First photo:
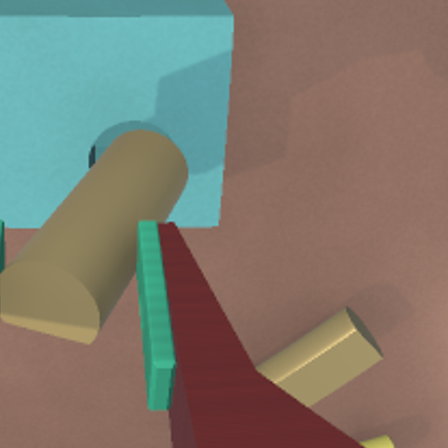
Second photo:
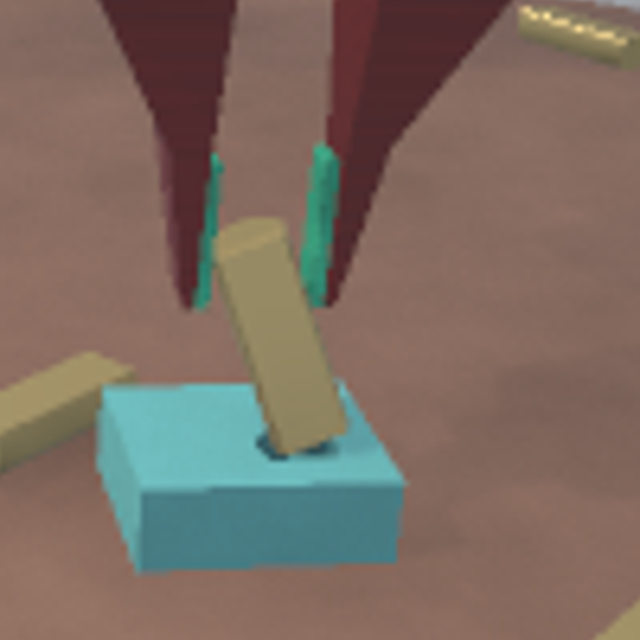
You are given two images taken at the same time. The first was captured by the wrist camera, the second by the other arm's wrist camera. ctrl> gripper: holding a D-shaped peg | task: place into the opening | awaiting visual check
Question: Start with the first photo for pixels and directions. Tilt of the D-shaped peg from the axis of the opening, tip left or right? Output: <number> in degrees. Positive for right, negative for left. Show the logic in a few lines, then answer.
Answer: Tip at (146, 168)
30 mm back along its center line: (70, 275)
If it were straight, that would be at (164, 281)
The difference has a component of 92.6 px left
At about 8.34 px/mm, that's 92.6 / 8.34 = 11.1 mm
Its tail end leans asin(11.1 / 30) = 22° that way, so its tip points right
So: 22
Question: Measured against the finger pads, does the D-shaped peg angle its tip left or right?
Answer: Right
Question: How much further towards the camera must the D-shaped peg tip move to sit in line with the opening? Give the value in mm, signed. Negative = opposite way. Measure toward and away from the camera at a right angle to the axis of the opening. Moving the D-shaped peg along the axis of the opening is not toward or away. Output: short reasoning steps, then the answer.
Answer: The first photo: tip at (146, 168), opening at (132, 160)
The second photo: tip at (310, 432), opening at (297, 447)
Let g be the gap along the axis, d the offset away from the first photo's camera, and s the offset to the right in the first photo
s ≈ 1.8 mm
In the first photo it looks 1.6 mm out along the axis: 0.46 g + 0.89 d - 0.01 s = 1.6
In the second photo it looks 2.5 mm out along the axis: 0.89 g - 0.41 d + 0.21 s = 2.5
Solving: g = 2.6 mm, d = 0.5 mm
So: 0.5
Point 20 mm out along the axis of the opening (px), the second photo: (308, 336)
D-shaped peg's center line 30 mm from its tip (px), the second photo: (258, 279)
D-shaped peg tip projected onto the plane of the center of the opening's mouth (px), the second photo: (308, 447)
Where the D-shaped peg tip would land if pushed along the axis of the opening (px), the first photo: (144, 161)
